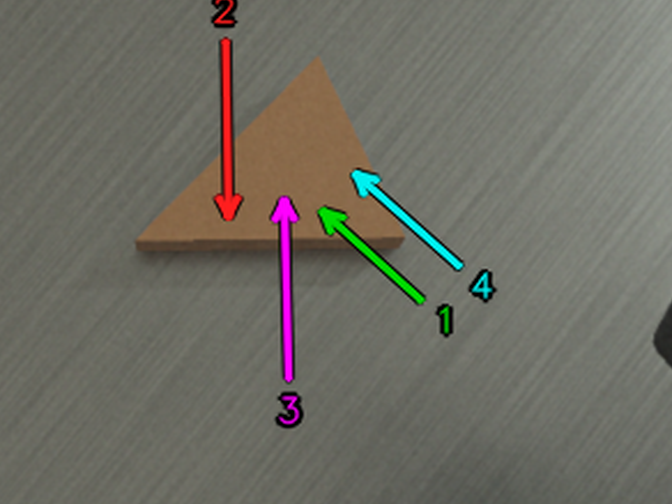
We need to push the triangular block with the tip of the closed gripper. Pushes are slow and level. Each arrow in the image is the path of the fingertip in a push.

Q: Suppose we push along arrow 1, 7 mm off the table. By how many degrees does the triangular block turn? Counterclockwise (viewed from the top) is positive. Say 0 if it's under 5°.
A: 26
